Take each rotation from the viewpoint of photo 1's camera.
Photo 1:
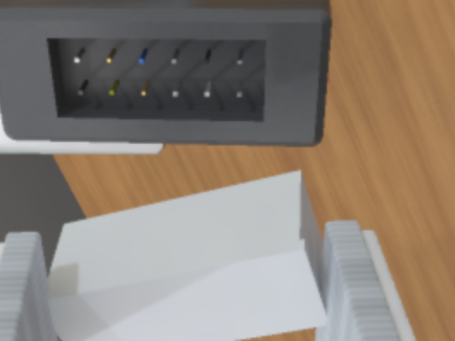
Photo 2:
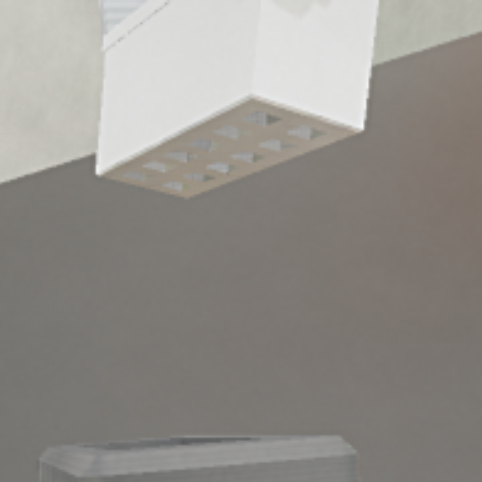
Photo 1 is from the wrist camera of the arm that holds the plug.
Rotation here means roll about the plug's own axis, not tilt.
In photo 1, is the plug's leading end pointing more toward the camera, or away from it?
away
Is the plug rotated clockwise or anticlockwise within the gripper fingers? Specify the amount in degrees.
18 deg anticlockwise
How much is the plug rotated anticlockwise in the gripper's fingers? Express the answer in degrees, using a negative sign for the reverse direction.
18
